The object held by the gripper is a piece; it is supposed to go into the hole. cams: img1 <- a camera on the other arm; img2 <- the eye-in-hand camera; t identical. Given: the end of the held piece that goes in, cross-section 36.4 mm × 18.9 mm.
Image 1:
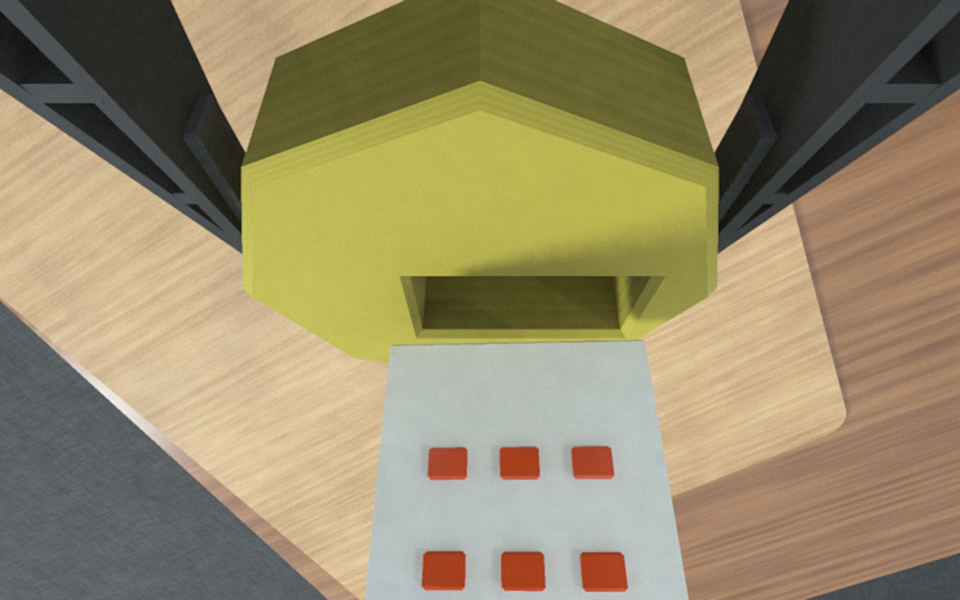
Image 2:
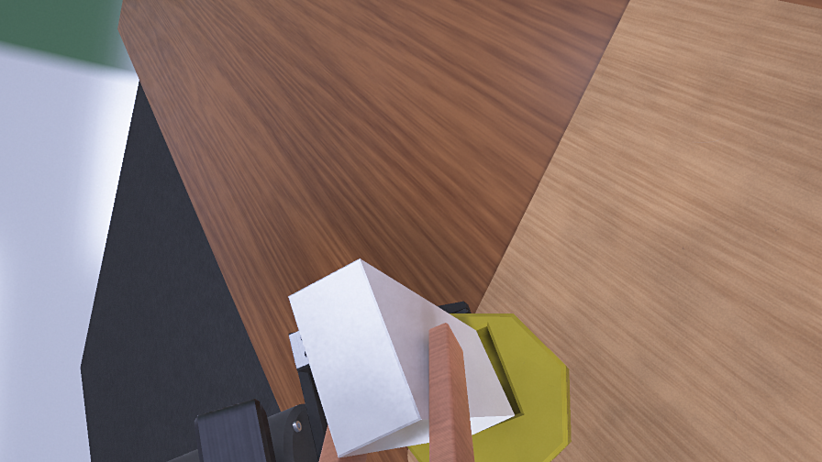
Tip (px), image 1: (515, 364)
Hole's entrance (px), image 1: (526, 310)
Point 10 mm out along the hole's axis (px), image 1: (529, 365)
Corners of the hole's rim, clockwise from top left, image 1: (408, 280), (654, 280), (621, 335), (422, 335)
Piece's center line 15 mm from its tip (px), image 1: (518, 461)
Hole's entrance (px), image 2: (480, 376)
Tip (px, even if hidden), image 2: (474, 381)
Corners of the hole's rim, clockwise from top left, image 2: (443, 343), (486, 325), (520, 412), (474, 429)
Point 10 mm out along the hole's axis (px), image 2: (475, 374)
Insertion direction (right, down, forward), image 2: [0.33, 0.30, 0.90]
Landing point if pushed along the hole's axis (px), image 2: (479, 382)
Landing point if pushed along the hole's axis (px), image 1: (513, 307)

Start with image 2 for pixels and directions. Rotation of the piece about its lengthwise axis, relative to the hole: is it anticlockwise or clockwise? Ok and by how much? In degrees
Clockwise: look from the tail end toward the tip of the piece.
Anticlockwise, 4 degrees

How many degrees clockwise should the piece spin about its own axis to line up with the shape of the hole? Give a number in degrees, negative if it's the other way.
4

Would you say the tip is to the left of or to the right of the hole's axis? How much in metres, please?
Left, 0.0004 m

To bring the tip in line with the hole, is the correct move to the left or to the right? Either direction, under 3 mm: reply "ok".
ok

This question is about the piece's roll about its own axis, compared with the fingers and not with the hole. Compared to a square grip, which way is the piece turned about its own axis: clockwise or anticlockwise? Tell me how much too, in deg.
Anticlockwise, 4 degrees

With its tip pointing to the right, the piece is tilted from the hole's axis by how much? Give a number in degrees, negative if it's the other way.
0

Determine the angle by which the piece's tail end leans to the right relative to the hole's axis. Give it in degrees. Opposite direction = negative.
0

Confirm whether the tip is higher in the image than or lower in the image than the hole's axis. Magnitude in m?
Lower, 0.0026 m

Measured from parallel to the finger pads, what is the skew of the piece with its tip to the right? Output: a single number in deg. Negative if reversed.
0

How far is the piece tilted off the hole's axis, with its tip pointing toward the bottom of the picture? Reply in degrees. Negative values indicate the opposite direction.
0
